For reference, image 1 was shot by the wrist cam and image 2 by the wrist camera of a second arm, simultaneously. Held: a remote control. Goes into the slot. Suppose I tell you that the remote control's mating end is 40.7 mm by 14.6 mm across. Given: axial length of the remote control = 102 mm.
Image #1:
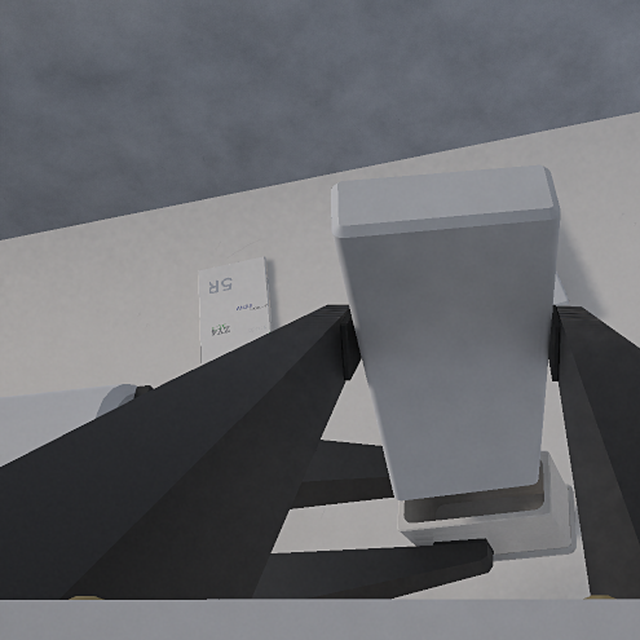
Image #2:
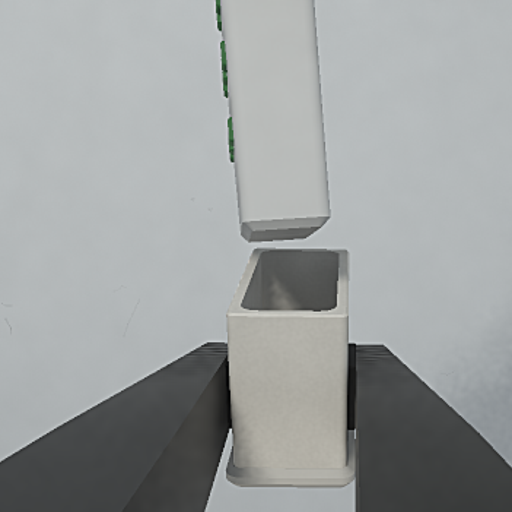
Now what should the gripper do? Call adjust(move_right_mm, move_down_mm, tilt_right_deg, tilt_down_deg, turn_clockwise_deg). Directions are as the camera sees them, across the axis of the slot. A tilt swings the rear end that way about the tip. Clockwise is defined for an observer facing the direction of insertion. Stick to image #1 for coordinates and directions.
adjust(0.0, 2.3, -15, 5, 8)

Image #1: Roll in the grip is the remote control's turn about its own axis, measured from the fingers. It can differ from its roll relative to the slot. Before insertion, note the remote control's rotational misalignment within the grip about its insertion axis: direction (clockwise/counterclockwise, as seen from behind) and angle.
Counterclockwise, 8°

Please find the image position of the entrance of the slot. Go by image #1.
(472, 490)

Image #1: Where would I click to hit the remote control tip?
(465, 472)

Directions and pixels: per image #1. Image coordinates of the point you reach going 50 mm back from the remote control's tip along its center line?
(457, 368)

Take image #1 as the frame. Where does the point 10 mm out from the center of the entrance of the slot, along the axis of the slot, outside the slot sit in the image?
(462, 476)

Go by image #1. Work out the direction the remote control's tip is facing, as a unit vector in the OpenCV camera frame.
[-0.02, 0.57, 0.82]

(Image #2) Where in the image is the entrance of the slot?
(294, 277)

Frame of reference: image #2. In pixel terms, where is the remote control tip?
(281, 235)

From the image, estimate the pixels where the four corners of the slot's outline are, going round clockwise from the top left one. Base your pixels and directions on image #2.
(262, 249), (339, 251), (336, 311), (238, 310)

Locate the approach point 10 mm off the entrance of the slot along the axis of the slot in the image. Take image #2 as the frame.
(294, 223)

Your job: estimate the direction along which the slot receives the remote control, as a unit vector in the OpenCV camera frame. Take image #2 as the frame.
[-0.02, 0.90, 0.43]

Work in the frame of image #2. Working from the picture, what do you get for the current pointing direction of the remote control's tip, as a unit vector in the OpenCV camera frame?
[0.07, 0.98, 0.18]

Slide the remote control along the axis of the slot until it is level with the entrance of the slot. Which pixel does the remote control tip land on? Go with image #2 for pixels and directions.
(282, 277)

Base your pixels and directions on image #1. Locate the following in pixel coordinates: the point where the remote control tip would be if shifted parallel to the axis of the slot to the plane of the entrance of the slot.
(473, 482)

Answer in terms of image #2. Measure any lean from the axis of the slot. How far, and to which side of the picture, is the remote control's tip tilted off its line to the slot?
4° to the right

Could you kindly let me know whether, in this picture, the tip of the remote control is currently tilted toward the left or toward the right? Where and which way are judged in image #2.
The tip is tilted toward the right.
